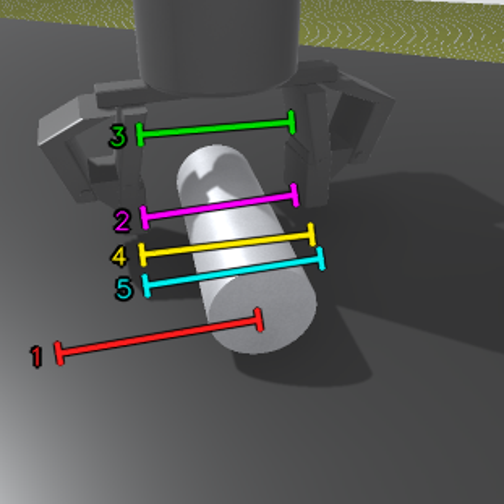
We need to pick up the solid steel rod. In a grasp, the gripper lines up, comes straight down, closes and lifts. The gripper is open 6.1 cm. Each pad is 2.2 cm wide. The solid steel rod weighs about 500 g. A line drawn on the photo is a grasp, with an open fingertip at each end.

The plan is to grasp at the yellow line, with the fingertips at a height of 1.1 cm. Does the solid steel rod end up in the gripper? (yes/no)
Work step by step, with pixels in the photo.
Open fingertips: (142, 254) and (311, 234)
Way in: clear.
The fingers overlap it by 2.1 cm from their tips.
Width at the pads: 3.1 cm
Once gripped, the pads press on it head-on.
Weight: about 500 g
Center of mass: (234, 233), 0.1 cm horizontally from the middle of where it's gripped
The pads can hold that.
Answer: yes
